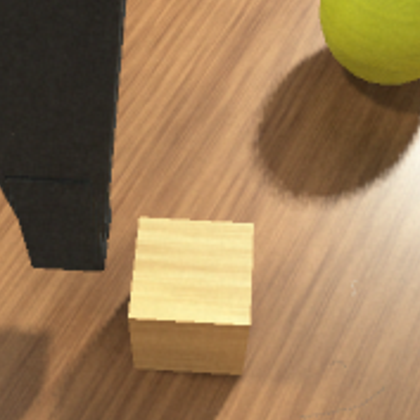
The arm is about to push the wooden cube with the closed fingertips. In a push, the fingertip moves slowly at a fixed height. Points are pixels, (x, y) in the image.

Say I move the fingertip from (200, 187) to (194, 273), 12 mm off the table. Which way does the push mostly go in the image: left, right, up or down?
down

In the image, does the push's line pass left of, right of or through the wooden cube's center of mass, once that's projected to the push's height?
Through it

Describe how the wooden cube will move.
It slides along with almost no turn.
